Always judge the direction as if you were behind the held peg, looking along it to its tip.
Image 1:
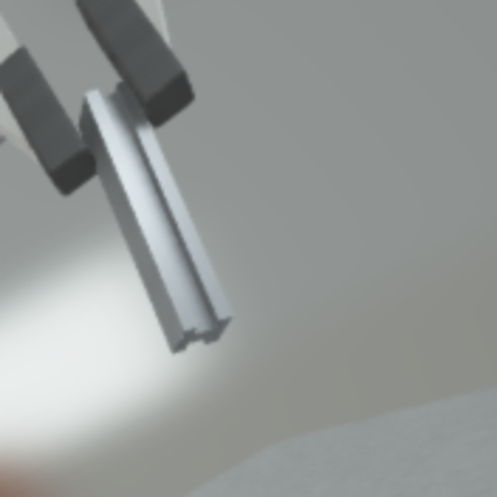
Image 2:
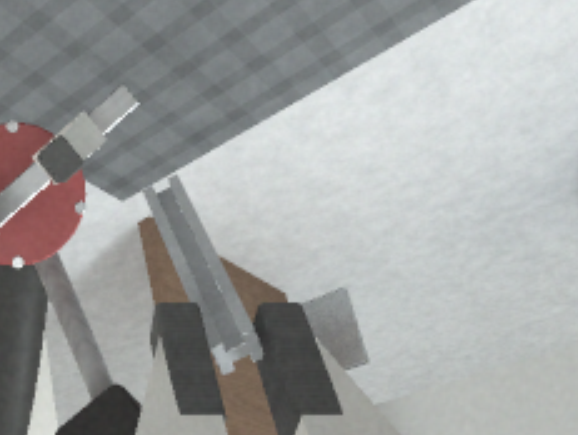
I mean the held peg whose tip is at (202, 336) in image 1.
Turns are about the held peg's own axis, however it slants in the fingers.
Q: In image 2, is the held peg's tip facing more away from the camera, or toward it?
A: away
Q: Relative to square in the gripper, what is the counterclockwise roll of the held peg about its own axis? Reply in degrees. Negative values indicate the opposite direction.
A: 27
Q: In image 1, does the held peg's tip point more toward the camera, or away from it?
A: toward
